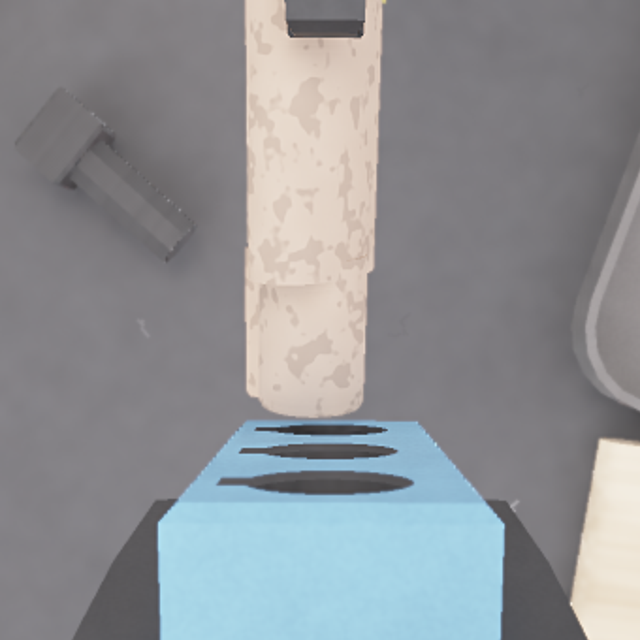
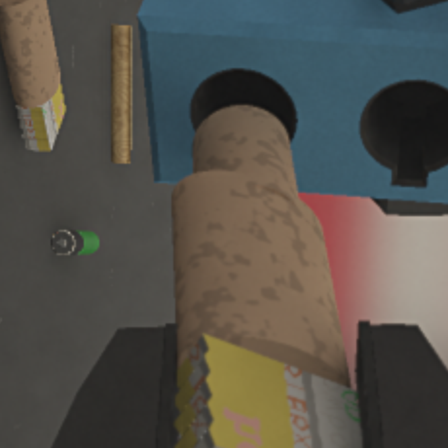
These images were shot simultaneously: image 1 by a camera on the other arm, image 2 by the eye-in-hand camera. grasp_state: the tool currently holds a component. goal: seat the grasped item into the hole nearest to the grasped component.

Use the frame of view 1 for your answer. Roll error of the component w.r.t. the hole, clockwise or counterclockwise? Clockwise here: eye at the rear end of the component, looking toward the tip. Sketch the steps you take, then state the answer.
Across its tip, its midline runs from [263, 394] to [360, 412]
Matched to the hole, that would run from [253, 401] to [368, 404]
So it's rolled about 31° clockwise
Answer: Clockwise
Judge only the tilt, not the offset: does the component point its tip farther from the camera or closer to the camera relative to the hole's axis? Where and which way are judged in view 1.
Farther
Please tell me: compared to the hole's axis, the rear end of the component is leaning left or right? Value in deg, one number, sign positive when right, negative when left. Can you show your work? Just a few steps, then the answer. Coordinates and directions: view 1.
Tip at [311, 403]
50 mm back along its center line: [315, 89]
If it were straight, that would be at [310, 95]
The difference has a component of 5.1 px right
At about 6.28 px/mm, that's 5.1 / 6.28 = 0.8 mm
Its rear end leans asin(0.8 / 50) = 1° that way, so its tip points left
Answer: 1
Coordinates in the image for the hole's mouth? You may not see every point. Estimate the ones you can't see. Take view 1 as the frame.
[329, 429]
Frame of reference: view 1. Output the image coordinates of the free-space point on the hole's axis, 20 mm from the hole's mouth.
[329, 311]
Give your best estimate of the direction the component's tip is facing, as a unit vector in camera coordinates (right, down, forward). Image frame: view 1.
[-0.02, 0.92, 0.40]
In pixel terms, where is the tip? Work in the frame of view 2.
[240, 146]
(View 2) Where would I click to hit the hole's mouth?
[243, 117]
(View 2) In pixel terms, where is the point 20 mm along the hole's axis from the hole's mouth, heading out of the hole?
[227, 181]
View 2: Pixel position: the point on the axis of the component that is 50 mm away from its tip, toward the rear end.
[261, 327]
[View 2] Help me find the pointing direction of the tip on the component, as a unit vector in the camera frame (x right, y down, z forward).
[-0.09, -0.72, 0.69]
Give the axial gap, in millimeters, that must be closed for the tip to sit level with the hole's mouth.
4.6 mm
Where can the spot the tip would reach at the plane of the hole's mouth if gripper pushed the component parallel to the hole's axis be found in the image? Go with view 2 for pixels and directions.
[244, 132]
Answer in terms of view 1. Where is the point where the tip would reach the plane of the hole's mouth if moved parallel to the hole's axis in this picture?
[311, 429]
